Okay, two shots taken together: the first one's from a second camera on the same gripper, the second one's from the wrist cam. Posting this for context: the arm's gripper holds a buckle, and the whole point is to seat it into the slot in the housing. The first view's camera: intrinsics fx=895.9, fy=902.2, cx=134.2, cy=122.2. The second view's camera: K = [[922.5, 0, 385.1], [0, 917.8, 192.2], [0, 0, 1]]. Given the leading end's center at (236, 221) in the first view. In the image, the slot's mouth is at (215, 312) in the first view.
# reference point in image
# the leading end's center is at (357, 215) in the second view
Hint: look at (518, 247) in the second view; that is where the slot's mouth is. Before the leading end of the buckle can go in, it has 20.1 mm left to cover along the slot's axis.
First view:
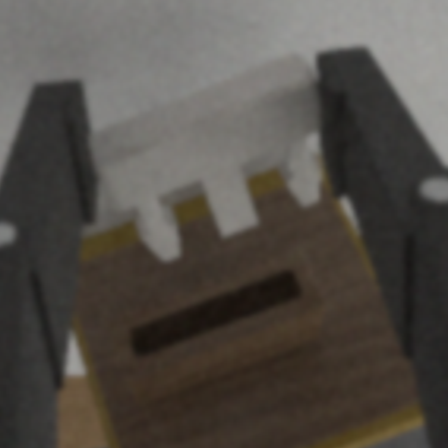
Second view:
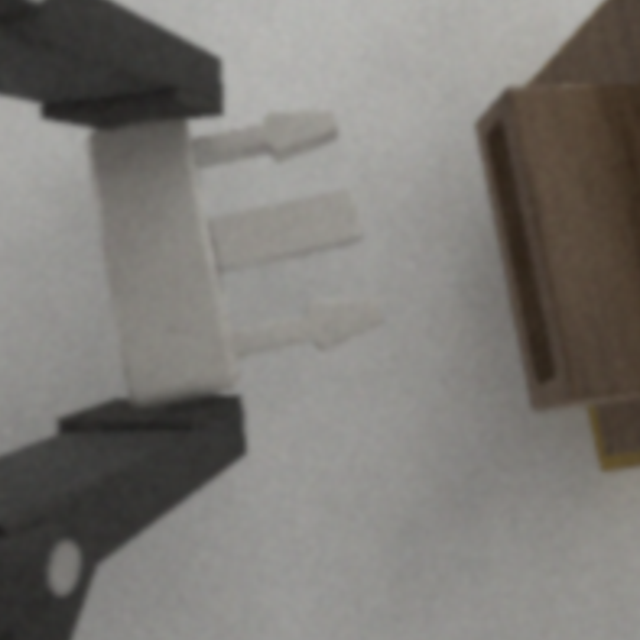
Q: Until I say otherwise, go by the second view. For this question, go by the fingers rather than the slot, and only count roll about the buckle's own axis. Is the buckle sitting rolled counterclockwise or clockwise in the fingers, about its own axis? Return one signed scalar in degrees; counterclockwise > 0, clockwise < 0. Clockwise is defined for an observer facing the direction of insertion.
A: 13

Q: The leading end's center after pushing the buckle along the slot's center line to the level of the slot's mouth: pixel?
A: (481, 207)

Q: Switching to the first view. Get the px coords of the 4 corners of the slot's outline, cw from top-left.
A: (125, 330), (292, 267), (305, 295), (135, 360)

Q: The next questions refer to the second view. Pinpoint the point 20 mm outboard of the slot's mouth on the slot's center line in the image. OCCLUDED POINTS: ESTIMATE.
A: (385, 258)

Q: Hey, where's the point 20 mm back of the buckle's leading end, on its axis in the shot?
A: (223, 245)

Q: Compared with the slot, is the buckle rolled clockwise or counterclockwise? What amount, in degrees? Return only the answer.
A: 2° clockwise

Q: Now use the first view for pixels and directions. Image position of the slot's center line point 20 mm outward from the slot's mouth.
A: (210, 281)

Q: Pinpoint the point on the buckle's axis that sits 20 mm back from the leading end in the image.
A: (216, 162)

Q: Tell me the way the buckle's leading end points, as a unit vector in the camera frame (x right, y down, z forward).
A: [0.27, 0.62, 0.74]

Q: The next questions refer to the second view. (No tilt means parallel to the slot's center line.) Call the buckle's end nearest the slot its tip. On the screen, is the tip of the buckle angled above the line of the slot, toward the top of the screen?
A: Yes

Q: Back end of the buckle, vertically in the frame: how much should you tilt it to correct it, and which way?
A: 8°, up

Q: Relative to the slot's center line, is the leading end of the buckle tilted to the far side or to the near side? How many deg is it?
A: 11° to the near side

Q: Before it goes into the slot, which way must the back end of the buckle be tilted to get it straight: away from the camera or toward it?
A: The back end must be tilted 11° toward the camera.

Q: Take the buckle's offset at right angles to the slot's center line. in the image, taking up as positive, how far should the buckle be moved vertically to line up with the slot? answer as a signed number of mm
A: -6 mm

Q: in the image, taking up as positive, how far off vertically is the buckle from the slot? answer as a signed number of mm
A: +6 mm

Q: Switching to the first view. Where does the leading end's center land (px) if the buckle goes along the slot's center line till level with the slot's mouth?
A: (238, 257)

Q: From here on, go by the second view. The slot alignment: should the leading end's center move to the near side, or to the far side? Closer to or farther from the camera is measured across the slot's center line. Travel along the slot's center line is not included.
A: near side
